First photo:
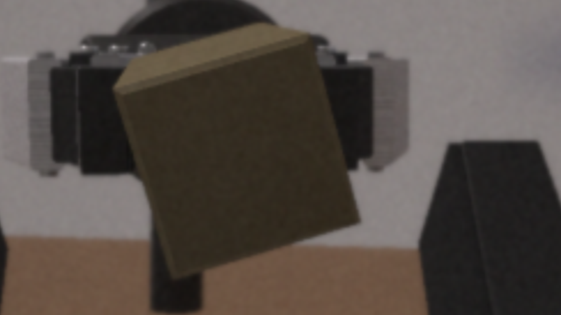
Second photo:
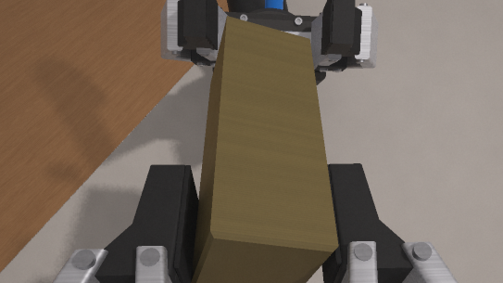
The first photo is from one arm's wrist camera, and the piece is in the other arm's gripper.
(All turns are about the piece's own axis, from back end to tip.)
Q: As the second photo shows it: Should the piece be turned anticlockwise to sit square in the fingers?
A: Yes
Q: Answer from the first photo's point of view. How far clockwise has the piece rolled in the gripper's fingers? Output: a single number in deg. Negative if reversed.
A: -16
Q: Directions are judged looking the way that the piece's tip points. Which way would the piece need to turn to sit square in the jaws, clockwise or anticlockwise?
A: Anticlockwise
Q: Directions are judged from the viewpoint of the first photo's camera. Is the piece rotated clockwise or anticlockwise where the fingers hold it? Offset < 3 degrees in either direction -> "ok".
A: Anticlockwise
